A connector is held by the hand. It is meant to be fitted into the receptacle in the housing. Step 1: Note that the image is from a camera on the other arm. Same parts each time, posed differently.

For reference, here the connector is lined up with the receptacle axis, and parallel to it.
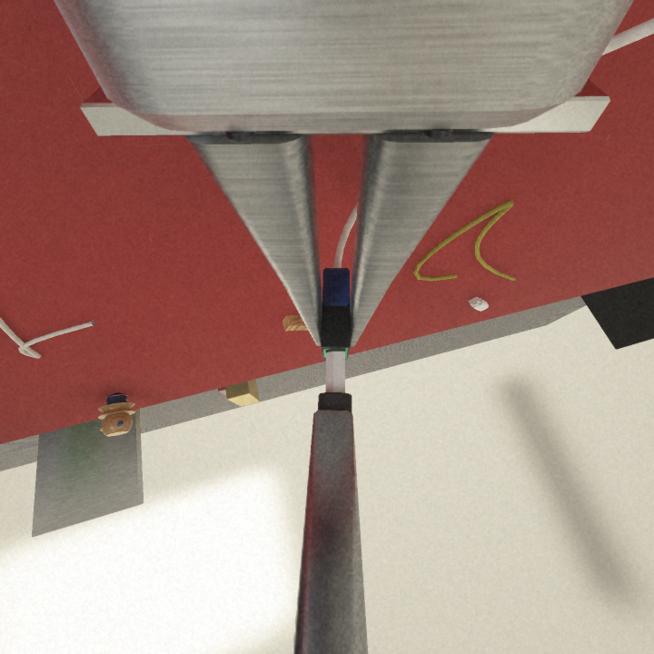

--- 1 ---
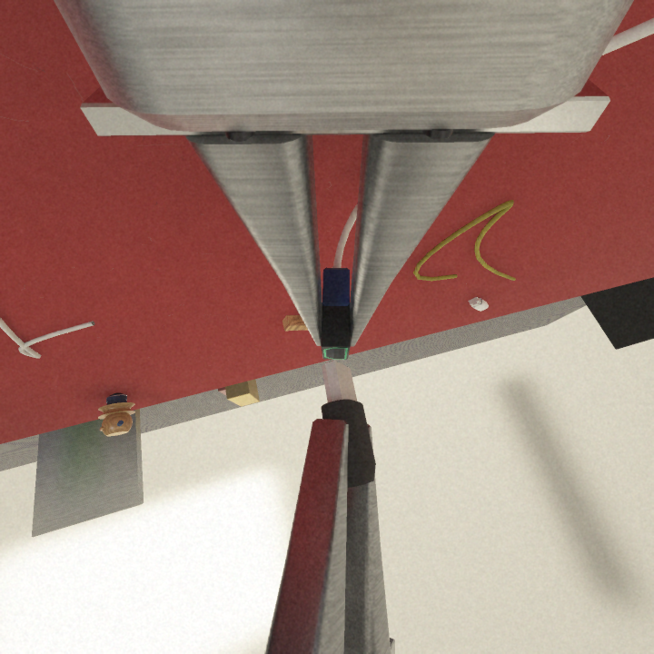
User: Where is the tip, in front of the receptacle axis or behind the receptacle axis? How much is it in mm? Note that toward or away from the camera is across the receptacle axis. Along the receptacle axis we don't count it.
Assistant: behind, 5.5 mm
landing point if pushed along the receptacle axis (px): [335, 356]

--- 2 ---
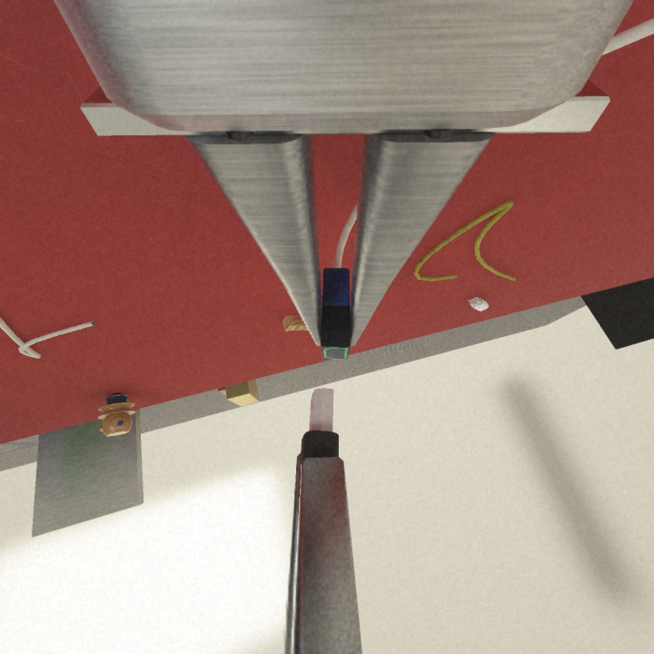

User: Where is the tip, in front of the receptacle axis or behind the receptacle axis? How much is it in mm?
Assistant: behind, 4.0 mm
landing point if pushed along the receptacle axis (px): [322, 355]

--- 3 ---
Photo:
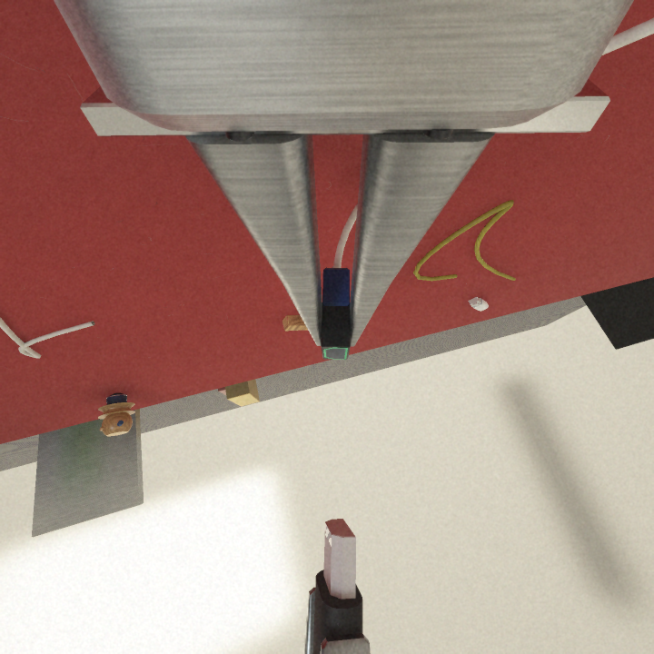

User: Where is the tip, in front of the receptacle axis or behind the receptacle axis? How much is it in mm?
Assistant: in front, 1.1 mm
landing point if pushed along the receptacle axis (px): [339, 353]

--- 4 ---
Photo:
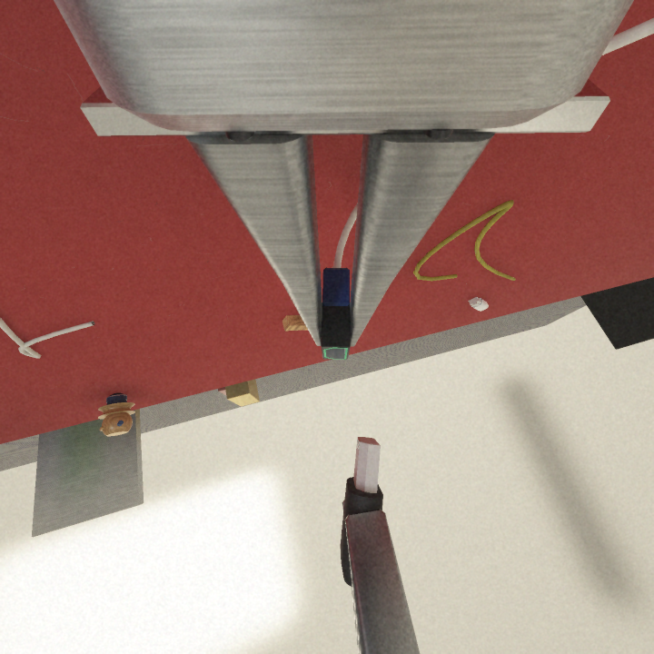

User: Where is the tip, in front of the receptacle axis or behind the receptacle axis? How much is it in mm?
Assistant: behind, 5.5 mm
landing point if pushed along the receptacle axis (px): [365, 356]

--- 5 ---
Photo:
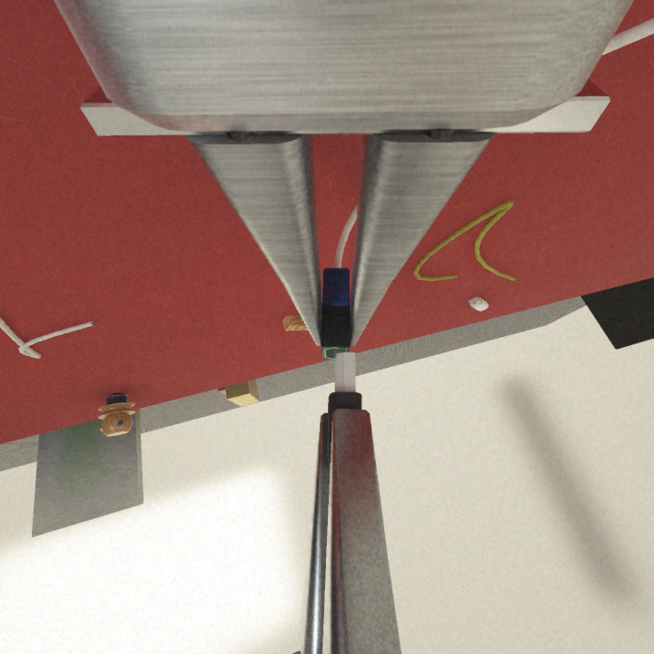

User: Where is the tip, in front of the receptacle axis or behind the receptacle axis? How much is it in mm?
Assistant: behind, 4.8 mm
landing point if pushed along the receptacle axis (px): [344, 356]

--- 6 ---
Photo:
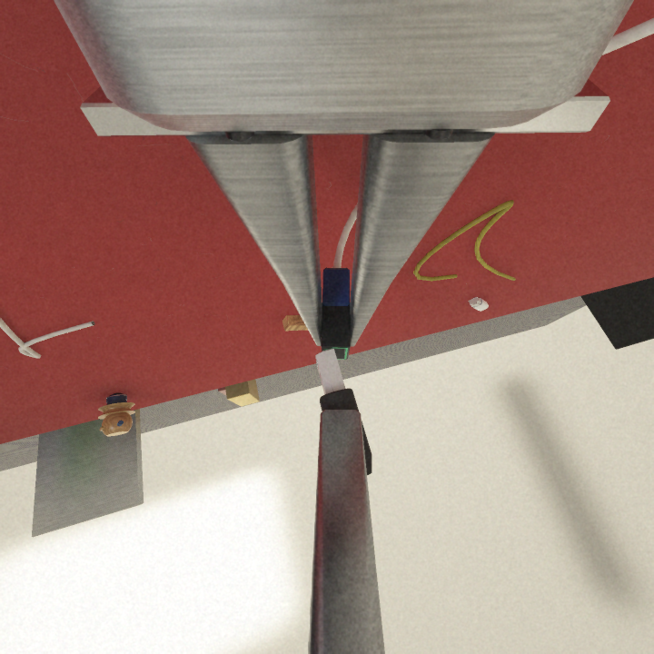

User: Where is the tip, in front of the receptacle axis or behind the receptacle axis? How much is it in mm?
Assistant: in front, 2.1 mm
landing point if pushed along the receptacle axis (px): [324, 352]

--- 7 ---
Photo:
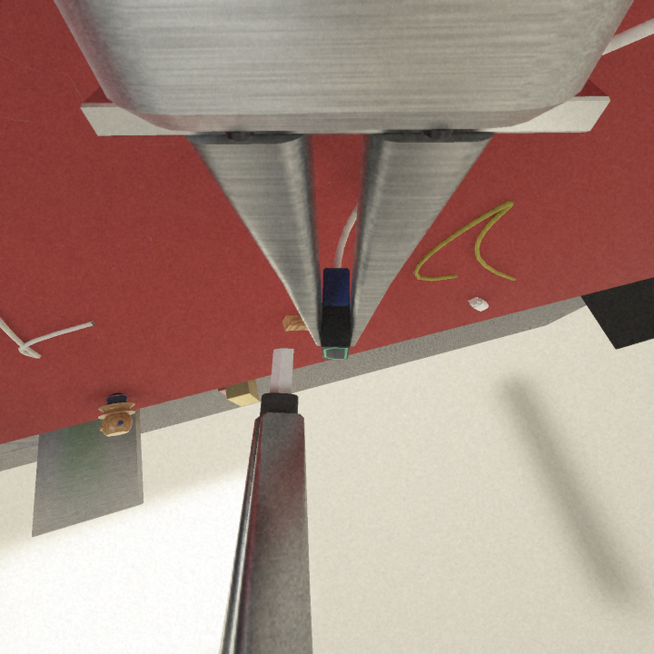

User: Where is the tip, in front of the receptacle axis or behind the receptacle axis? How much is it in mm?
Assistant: in front, 8.8 mm
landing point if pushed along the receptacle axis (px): [284, 346]
